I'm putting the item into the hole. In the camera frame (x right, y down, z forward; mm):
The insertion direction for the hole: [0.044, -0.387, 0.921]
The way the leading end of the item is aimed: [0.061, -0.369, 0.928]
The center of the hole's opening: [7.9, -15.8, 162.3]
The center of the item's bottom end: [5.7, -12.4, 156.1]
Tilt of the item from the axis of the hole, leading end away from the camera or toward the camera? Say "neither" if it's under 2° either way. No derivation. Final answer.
neither
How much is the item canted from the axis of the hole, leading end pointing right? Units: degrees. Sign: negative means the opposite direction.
1.0
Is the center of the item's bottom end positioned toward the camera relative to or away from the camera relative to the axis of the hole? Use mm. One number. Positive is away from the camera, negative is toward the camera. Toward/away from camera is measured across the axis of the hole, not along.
0.7
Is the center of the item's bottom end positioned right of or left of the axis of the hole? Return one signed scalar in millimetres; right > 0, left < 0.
-1.8
